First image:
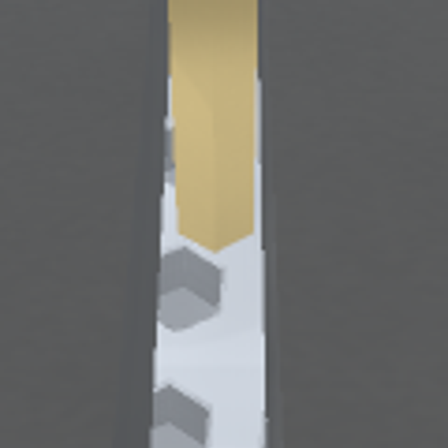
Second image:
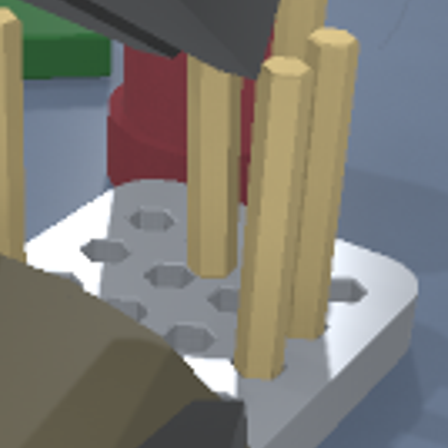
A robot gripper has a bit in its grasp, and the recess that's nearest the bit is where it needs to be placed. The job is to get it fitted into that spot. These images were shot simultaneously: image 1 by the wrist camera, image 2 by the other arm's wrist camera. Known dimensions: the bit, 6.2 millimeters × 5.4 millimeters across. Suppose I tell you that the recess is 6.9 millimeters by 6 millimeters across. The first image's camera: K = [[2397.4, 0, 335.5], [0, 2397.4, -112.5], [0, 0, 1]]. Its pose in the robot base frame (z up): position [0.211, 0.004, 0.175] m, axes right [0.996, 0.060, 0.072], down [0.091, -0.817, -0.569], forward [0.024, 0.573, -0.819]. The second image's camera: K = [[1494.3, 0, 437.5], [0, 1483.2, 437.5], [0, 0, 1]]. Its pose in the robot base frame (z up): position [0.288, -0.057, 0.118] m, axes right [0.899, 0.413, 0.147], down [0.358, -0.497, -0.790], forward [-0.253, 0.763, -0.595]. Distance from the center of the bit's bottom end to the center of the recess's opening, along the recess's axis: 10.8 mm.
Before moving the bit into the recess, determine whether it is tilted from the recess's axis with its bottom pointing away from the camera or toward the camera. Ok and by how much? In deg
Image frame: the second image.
away, 1°
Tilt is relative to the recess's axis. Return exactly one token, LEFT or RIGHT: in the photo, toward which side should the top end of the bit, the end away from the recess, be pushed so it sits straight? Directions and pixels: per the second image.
RIGHT
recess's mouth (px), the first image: [180, 285]
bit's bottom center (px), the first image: [215, 215]
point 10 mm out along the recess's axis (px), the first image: [183, 225]
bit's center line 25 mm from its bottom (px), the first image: [214, 45]
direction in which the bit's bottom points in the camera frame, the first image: [-0.04, 0.54, 0.84]
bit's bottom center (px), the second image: [211, 268]
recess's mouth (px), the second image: [189, 336]
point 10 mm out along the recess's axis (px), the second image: [193, 270]
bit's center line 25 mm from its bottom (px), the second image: [214, 82]
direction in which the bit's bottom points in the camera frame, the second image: [-0.10, 0.78, 0.61]
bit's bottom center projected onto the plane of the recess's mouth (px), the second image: [207, 340]
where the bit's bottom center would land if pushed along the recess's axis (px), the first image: [211, 280]
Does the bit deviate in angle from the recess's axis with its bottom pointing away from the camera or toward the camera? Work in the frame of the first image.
away
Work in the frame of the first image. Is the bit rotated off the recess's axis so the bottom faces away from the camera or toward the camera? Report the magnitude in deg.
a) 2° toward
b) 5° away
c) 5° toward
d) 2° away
d
